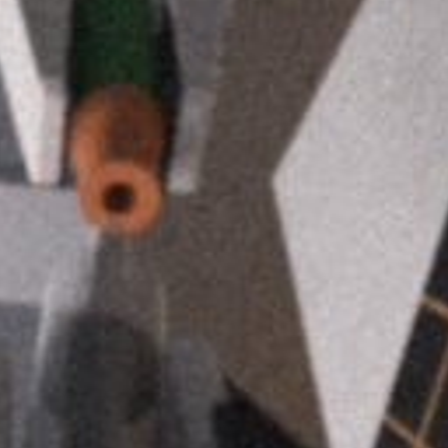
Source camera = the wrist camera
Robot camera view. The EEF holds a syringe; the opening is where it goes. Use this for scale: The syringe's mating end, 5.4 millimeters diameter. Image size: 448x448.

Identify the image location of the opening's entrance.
[119, 198]
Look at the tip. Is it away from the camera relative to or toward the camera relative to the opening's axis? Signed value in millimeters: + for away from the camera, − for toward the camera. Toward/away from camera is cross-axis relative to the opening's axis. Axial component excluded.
-2.1
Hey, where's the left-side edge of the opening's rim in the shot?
[99, 199]
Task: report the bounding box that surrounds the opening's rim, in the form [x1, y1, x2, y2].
[99, 181, 138, 216]
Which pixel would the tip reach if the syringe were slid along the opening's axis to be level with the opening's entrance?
[109, 186]
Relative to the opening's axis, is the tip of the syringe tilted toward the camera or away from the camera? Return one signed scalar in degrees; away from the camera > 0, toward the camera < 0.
-6
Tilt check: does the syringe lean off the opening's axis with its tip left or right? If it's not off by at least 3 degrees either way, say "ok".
right
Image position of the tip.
[111, 230]
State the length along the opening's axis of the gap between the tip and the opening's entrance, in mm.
11.8
